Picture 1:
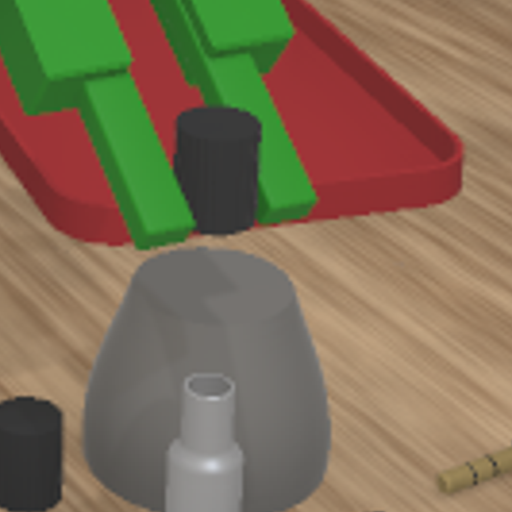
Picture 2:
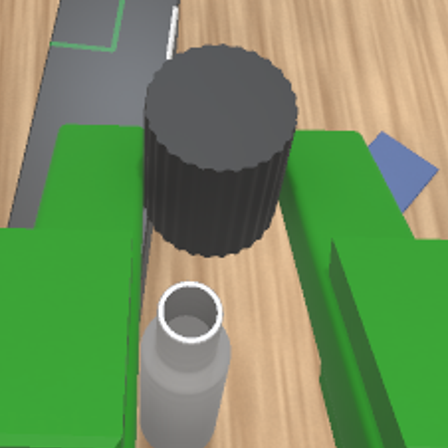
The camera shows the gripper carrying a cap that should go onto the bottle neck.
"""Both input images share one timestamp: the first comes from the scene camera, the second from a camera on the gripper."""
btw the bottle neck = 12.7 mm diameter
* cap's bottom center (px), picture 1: [213, 216]
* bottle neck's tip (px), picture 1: [209, 385]
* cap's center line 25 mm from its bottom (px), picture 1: [218, 123]
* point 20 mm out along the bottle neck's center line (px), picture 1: [212, 314]
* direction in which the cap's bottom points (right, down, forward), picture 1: [0.01, 0.94, 0.35]
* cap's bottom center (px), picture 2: [209, 196]
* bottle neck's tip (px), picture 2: [190, 311]
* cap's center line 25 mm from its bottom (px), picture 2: [221, 105]
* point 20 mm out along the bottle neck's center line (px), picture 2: [195, 267]
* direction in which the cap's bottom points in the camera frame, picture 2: [0.00, 0.59, 0.80]
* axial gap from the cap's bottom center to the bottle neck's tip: 46.6 mm
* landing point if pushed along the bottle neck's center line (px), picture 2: [194, 314]
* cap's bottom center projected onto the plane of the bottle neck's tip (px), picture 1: [205, 384]

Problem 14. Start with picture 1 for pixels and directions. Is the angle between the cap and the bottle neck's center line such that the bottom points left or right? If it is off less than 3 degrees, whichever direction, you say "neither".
neither
